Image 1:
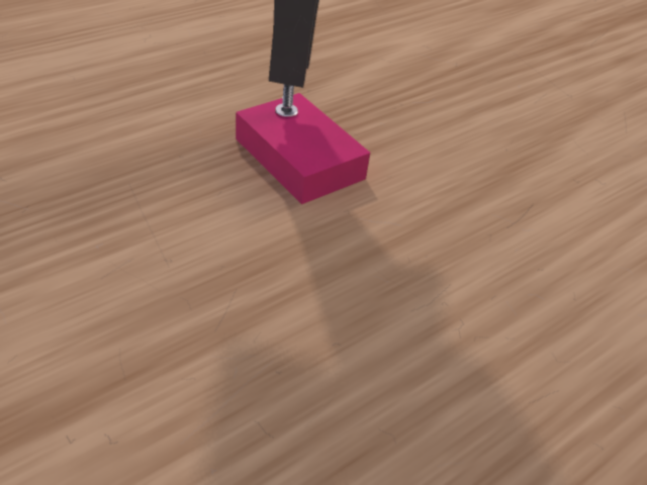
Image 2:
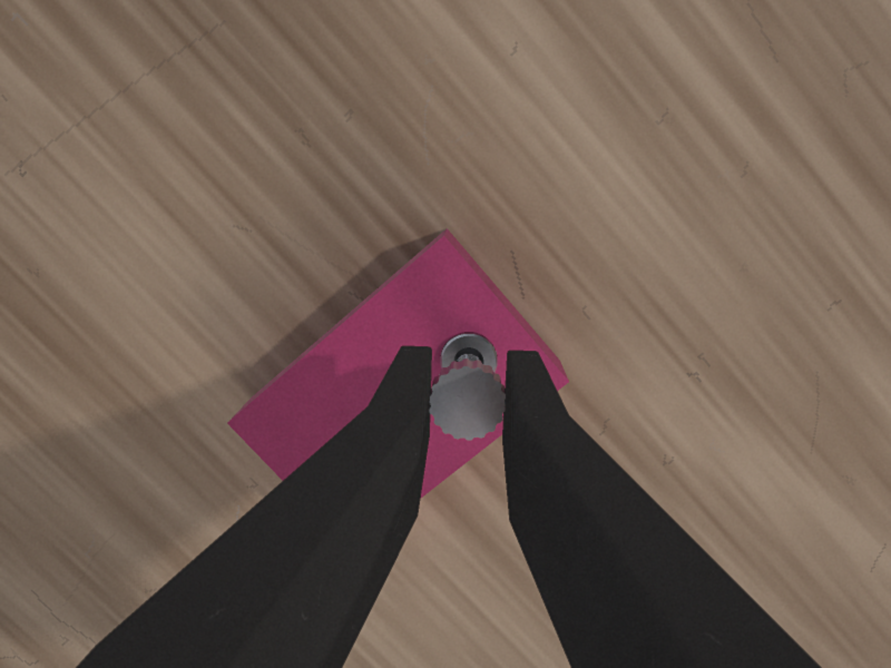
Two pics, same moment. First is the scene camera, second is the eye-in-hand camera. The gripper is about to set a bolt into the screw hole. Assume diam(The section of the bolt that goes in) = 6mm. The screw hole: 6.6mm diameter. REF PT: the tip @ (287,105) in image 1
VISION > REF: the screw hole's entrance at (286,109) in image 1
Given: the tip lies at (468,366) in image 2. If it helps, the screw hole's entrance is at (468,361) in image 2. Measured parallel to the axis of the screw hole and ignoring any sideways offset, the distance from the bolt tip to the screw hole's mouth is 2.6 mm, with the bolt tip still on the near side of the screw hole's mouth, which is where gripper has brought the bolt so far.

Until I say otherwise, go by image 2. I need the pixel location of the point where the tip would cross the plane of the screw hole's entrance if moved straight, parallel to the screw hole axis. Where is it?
(468,363)
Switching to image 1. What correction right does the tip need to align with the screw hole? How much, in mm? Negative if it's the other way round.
-0.3
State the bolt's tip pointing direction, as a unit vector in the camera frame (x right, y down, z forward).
[-0.10, 0.73, 0.68]
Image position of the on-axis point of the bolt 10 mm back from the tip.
(288,89)
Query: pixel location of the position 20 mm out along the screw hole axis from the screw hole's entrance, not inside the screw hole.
(288,77)
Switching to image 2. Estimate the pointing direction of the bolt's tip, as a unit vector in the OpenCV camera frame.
[0.03, -0.22, 0.97]
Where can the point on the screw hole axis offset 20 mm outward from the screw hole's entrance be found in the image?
(468,389)
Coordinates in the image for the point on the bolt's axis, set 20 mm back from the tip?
(467,395)
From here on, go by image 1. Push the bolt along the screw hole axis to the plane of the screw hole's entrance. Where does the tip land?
(287,109)
